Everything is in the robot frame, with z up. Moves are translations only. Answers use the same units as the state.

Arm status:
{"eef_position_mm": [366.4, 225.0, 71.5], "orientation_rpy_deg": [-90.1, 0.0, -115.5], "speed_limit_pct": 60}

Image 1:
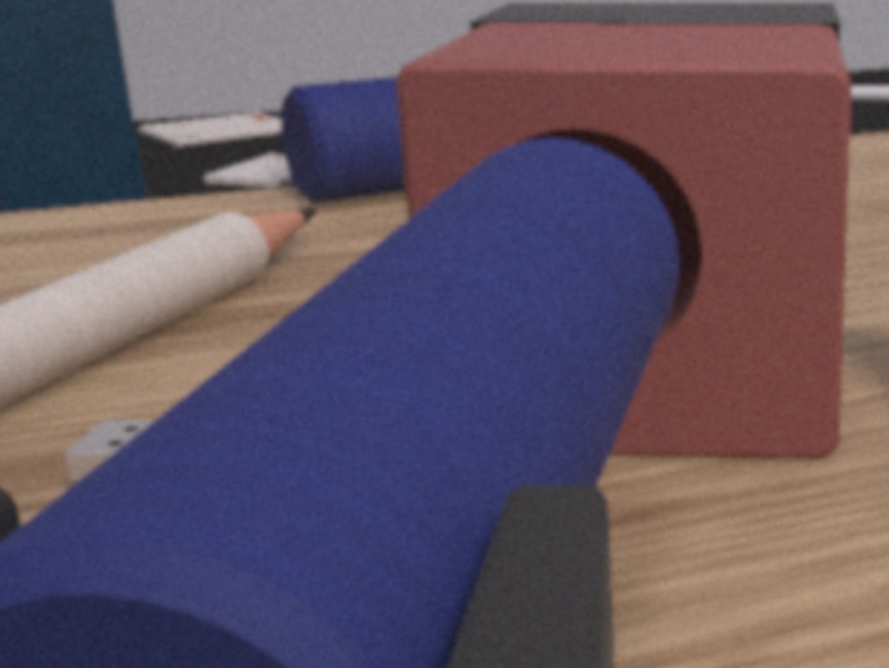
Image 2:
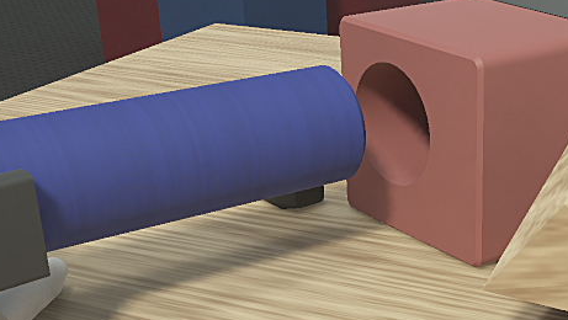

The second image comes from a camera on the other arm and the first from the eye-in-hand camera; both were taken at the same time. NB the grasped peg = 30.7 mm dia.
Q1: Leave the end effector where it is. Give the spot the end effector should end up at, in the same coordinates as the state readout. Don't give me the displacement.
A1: [366.4, 225.0, 71.5]
